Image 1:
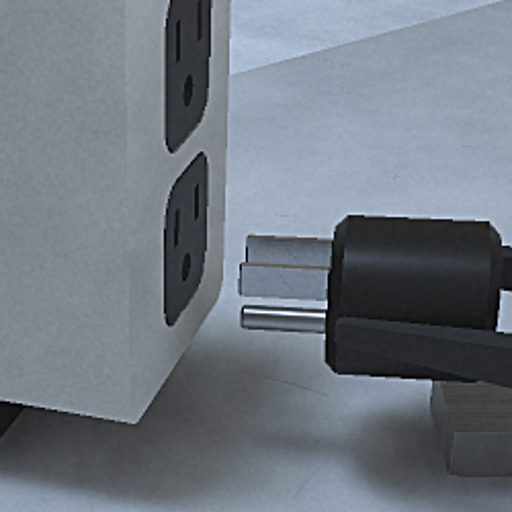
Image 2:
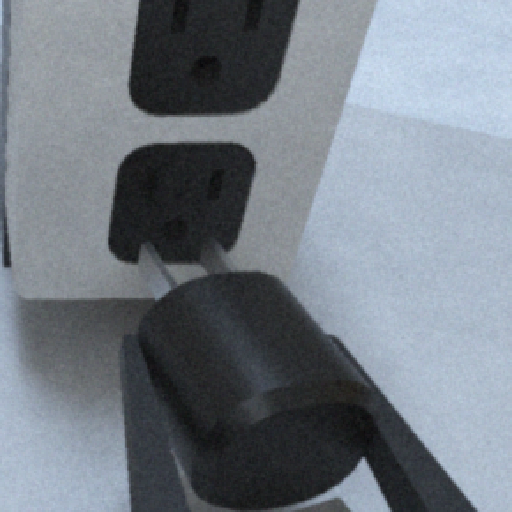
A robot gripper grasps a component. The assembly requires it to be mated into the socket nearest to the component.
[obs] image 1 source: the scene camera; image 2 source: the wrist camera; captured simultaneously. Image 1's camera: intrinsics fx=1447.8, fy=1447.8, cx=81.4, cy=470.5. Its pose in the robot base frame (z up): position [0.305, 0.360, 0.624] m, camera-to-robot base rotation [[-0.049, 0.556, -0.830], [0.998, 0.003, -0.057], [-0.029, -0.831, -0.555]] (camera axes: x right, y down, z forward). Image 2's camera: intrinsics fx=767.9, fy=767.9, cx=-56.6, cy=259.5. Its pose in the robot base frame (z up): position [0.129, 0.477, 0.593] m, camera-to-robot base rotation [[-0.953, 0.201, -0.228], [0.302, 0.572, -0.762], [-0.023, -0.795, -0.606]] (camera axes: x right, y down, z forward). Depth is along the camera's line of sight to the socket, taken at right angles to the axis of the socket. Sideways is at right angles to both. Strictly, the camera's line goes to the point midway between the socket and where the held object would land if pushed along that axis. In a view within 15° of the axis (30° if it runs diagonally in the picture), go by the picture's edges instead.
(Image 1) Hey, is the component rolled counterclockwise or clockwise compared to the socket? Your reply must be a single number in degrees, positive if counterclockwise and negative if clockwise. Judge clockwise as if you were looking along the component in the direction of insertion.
-1
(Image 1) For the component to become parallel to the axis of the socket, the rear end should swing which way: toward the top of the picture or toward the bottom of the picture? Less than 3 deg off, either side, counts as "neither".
Down
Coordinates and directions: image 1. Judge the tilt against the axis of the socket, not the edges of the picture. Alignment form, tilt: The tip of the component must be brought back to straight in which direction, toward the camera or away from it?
The tip must be brought back 9° away from the camera.
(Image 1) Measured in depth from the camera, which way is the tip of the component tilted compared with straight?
Toward the camera
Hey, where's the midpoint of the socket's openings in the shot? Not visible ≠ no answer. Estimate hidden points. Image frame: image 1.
(186, 239)
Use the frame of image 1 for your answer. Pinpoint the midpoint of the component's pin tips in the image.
(242, 289)
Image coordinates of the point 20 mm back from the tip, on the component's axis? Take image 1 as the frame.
(347, 295)
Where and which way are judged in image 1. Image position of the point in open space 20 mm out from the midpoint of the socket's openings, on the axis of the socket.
(286, 252)
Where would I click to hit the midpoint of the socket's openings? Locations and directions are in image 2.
(179, 207)
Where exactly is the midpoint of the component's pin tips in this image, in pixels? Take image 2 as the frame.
(169, 271)
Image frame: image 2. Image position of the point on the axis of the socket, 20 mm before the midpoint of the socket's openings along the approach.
(204, 266)
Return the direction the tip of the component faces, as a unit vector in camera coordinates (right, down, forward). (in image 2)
[-0.16, -0.59, 0.79]
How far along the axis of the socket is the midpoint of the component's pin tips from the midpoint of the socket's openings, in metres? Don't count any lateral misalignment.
0.012 m
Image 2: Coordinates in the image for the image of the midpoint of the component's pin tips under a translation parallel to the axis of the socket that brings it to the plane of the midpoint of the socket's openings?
(156, 235)
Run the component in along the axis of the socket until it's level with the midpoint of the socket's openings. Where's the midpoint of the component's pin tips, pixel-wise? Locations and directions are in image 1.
(180, 280)
